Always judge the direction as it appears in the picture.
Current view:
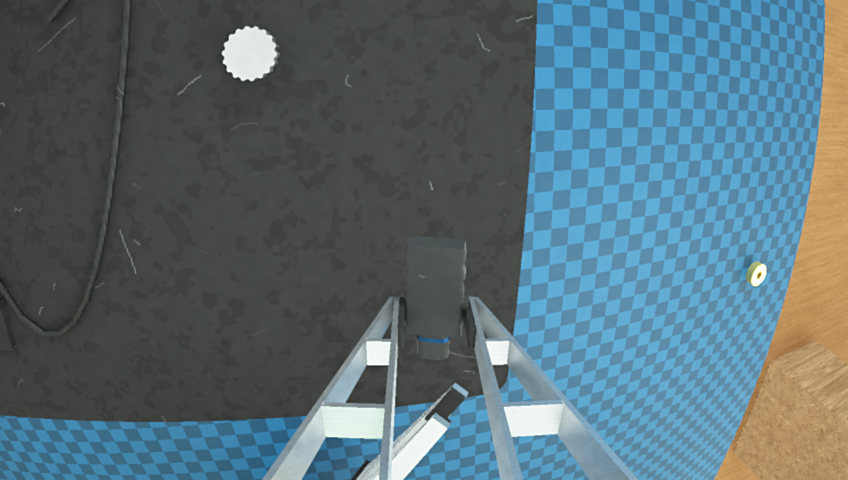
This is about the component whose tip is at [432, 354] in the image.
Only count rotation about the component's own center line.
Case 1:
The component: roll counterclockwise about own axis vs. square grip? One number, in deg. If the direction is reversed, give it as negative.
-9
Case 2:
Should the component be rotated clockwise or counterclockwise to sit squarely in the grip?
counterclockwise
